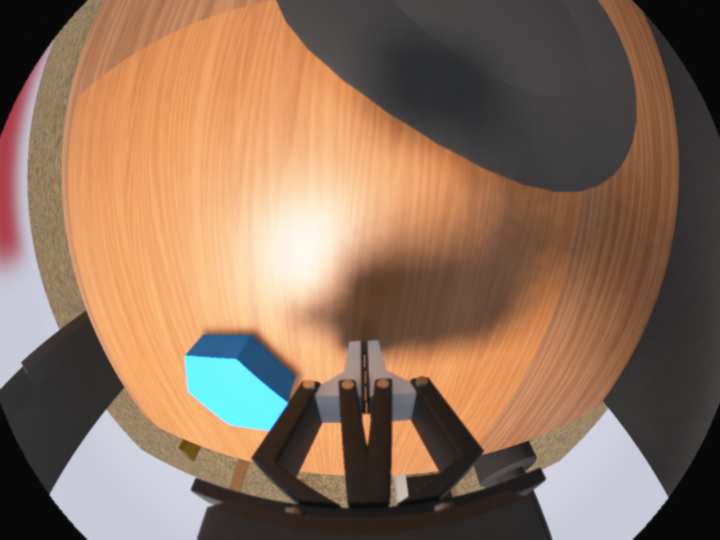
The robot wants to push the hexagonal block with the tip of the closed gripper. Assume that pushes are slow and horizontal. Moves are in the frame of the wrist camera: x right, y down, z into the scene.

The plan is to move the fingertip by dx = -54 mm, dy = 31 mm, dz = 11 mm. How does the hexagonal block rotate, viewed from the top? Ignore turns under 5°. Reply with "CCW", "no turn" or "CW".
CW

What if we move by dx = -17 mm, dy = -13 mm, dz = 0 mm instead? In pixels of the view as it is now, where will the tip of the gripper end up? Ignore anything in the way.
[330, 331]
